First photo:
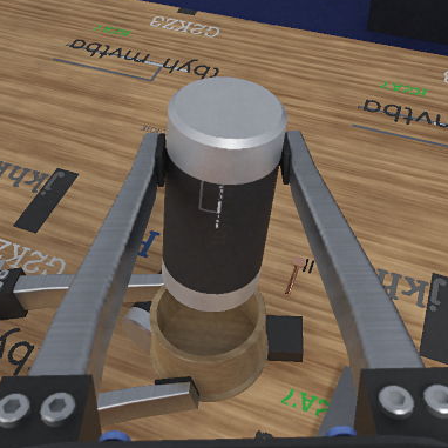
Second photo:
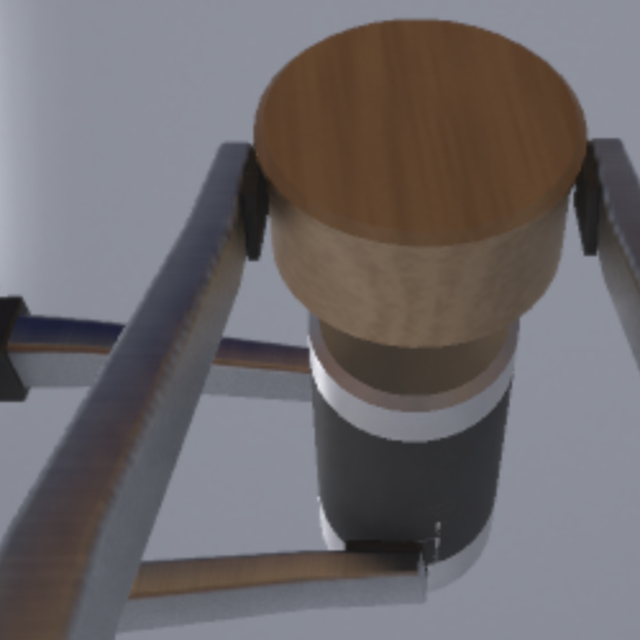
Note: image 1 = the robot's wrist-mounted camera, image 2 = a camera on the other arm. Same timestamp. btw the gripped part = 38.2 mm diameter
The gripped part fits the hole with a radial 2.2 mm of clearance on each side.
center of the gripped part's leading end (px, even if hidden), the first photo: (210, 274)
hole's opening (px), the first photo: (207, 310)
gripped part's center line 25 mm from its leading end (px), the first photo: (215, 229)
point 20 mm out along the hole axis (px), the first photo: (206, 278)
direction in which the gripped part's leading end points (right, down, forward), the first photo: [-0.09, 0.80, 0.59]
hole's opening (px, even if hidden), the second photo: (417, 233)
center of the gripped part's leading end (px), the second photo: (414, 312)
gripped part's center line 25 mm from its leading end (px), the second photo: (411, 385)
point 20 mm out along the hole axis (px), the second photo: (414, 310)
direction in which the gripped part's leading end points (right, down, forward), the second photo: [0.04, -0.67, -0.74]
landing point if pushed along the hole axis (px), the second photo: (417, 226)
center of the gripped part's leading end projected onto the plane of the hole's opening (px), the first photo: (211, 310)
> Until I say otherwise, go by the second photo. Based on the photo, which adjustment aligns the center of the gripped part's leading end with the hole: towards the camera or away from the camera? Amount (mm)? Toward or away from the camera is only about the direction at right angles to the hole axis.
1.6 mm towards
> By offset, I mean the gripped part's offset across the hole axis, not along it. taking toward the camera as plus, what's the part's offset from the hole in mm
-1.6 mm
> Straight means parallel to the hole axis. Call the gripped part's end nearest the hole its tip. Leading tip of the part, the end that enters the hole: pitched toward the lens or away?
Toward the lens
